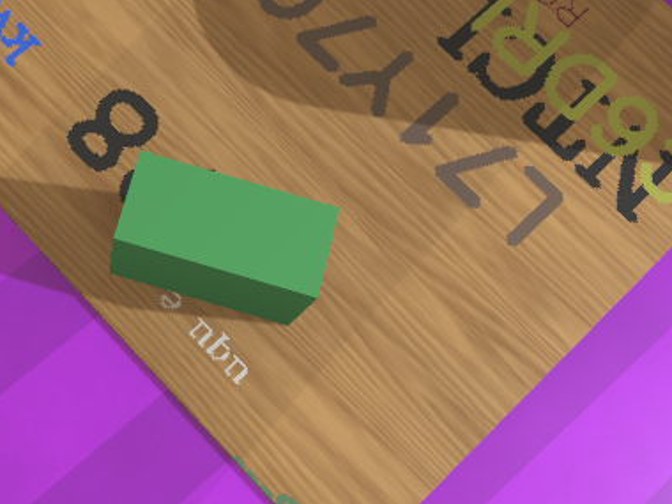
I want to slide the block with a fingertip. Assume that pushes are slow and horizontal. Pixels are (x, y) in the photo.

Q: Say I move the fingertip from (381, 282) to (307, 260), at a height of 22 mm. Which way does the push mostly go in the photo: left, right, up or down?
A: left

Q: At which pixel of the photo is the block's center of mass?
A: (218, 242)

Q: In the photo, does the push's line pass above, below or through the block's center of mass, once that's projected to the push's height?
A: Through it

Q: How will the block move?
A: It slides along with almost no turn.
